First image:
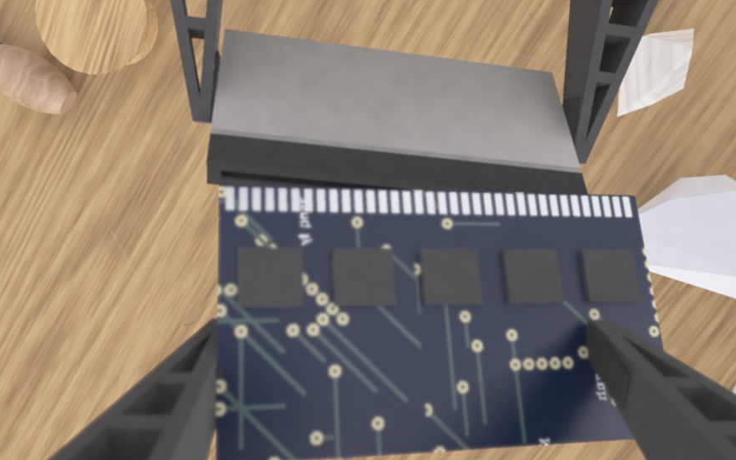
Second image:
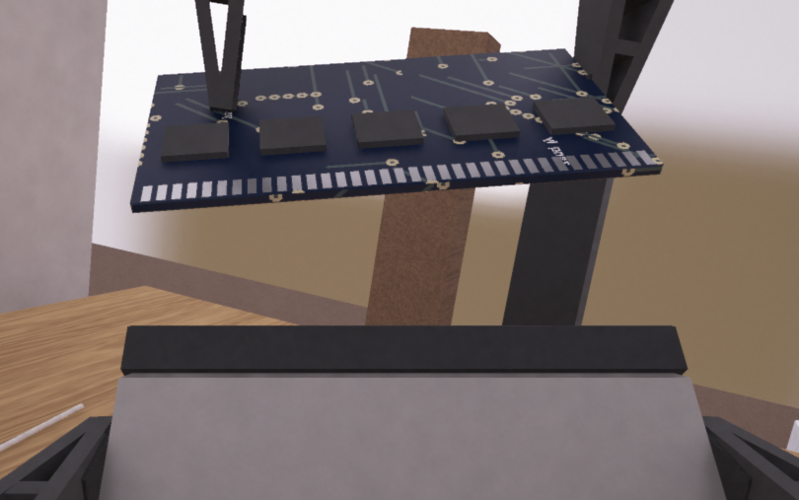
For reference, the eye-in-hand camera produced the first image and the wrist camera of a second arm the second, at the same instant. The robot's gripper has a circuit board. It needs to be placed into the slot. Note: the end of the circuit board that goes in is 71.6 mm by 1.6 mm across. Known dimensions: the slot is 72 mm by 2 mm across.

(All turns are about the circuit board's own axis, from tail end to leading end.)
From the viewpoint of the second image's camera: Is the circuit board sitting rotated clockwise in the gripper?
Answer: no
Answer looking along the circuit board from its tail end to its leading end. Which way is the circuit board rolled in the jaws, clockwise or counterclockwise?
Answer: clockwise
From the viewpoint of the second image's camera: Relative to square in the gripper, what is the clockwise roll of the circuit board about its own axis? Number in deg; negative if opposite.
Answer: -12
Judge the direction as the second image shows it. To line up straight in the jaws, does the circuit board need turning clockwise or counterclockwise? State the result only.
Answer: clockwise
